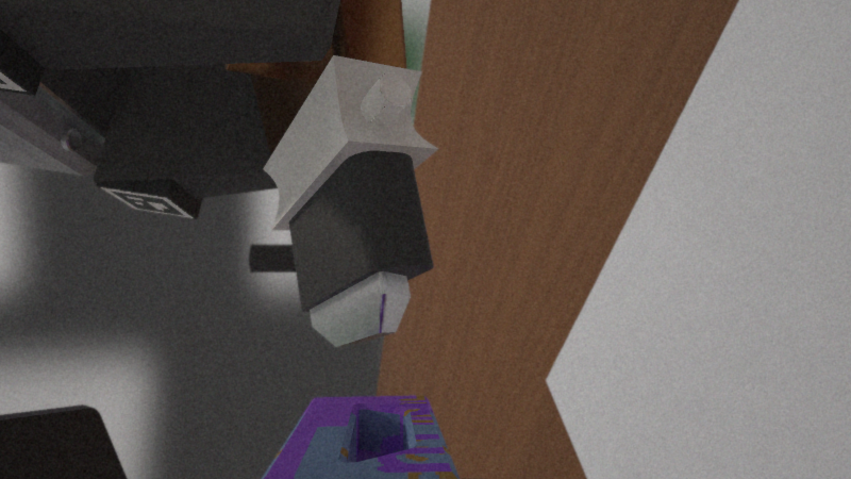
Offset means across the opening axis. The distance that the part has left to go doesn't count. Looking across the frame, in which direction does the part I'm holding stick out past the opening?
To the left.
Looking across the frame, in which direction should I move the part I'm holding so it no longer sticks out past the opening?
To the right.
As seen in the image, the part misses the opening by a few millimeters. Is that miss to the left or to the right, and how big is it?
To the left, 2 mm
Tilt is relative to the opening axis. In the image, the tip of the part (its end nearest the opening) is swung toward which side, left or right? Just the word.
right
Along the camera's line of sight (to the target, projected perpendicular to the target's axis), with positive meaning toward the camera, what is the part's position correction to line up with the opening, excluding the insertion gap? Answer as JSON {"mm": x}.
{"mm": 7}
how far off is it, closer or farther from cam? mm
farther, 7 mm
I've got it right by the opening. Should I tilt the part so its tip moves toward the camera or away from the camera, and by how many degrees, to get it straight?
Tip away from the camera, 9°
